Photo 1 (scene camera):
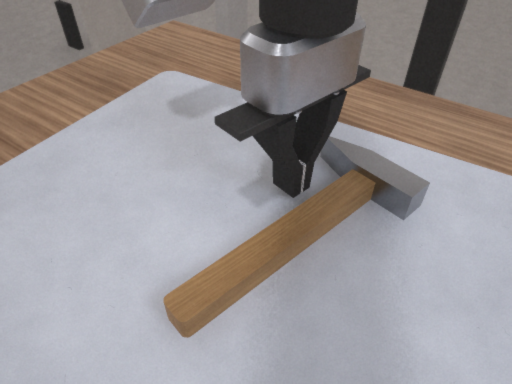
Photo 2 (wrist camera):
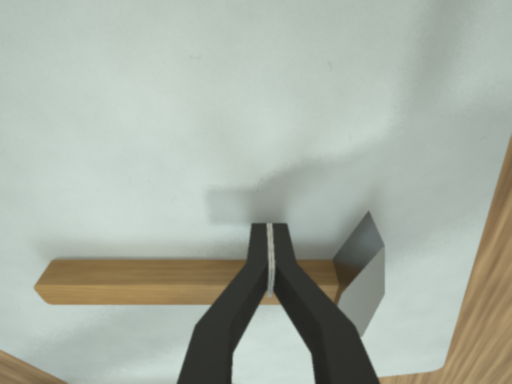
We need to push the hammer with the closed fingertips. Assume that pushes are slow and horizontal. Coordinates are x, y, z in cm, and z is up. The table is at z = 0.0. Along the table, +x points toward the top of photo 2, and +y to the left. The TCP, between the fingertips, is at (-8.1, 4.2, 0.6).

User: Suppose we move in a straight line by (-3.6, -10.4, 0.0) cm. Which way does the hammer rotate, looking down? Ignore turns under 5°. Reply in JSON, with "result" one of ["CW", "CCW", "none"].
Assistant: {"result": "CW"}

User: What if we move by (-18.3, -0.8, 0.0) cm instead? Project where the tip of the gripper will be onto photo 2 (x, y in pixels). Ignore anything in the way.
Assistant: (271, 371)

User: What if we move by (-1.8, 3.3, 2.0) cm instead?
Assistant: (203, 291)
